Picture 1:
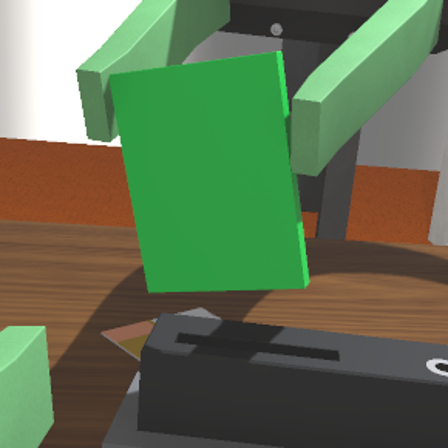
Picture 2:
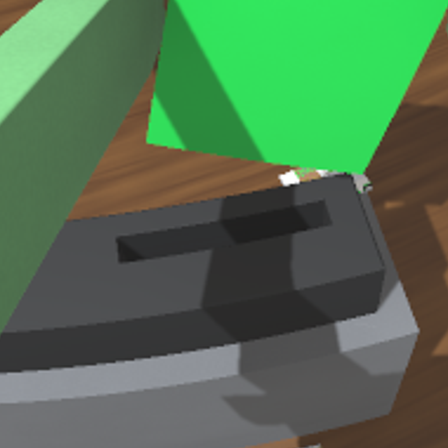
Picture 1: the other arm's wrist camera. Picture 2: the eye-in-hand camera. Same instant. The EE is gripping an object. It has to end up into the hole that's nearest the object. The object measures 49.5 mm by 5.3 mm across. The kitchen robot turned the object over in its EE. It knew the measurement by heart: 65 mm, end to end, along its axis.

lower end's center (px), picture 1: (226, 288)
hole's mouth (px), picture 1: (257, 346)
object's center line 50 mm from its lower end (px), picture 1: (200, 118)
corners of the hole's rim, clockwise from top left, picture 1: (178, 332), (338, 350), (339, 361), (174, 342)
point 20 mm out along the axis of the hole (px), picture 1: (263, 287)
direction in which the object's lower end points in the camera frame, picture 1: [0.13, 0.95, 0.27]
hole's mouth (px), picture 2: (223, 232)
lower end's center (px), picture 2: (256, 152)
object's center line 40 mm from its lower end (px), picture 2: (295, 34)
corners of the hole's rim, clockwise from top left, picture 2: (116, 236), (324, 199), (332, 224), (119, 262)
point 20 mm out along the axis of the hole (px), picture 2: (216, 190)
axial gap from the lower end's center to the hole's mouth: 21.4 mm
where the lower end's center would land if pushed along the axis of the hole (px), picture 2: (260, 199)
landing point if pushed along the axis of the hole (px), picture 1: (221, 353)
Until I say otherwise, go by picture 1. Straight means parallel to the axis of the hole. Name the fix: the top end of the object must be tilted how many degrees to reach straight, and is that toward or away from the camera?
3 degrees toward the camera
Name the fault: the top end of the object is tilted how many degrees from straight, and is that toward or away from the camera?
3 degrees away from the camera
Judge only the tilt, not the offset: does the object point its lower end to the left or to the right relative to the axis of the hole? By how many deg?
right, 13 deg
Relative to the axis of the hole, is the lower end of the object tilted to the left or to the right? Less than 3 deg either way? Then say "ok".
right
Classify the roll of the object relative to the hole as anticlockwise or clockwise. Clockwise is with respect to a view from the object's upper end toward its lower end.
clockwise
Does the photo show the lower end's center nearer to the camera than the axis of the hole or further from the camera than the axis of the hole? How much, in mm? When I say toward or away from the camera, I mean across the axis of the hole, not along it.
nearer, 7.0 mm
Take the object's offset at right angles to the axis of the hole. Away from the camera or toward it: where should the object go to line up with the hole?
Away from it
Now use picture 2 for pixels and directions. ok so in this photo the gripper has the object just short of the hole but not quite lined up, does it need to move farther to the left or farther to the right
farther to the left
